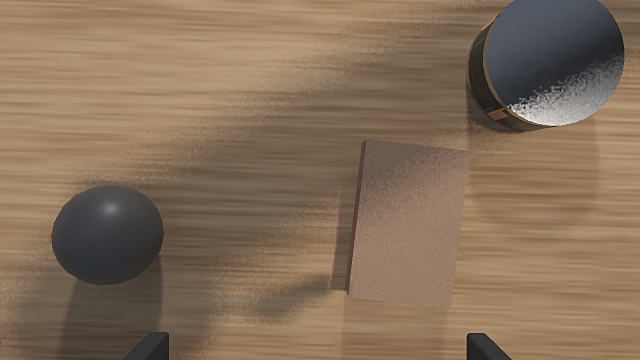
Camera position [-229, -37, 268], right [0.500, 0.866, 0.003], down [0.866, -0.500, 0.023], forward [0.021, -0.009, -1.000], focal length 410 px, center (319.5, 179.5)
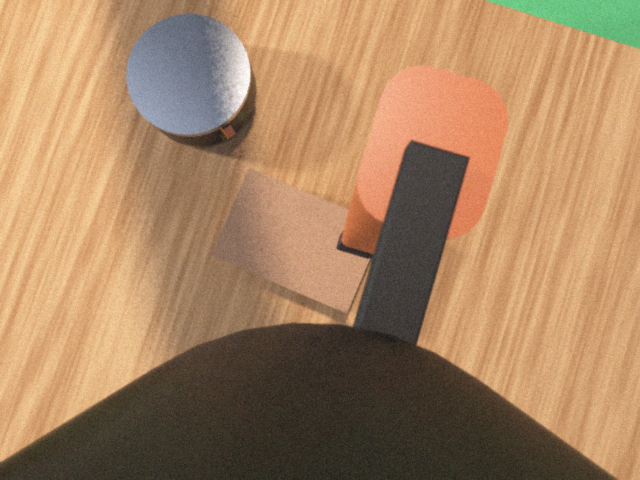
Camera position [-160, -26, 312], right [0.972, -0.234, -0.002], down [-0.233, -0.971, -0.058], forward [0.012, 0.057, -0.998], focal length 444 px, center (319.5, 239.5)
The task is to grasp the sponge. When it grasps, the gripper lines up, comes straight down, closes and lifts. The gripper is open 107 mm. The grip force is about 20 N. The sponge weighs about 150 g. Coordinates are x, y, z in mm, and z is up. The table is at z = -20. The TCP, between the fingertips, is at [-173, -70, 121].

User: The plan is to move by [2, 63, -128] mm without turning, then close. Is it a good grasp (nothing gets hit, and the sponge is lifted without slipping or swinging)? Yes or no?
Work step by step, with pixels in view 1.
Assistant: Open fingertips: [321, 223] and [480, 224]
Their height above the table: 13 mm
Way in: clear.
The fingers overlap it by 15 mm from their tips.
Width at the pads: 67 mm
Once gripped, the pads press on it about 5° from head-on.
Weight: about 150 g
Center of mass: [404, 221], 2 mm horizontally from the middle of where it's gripped
The pads can hold that.
Answer: Yes

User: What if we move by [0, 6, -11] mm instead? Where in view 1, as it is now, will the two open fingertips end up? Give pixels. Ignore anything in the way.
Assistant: [192, 332] and [468, 333]

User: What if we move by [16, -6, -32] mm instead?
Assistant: [203, 359] and [447, 359]

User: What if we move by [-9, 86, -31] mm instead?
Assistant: [356, 204] and [603, 205]

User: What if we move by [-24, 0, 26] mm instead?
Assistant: [97, 322] and [458, 323]

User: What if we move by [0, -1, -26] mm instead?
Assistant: [190, 326] and [442, 327]

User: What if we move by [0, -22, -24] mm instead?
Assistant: [145, 353] and [400, 353]
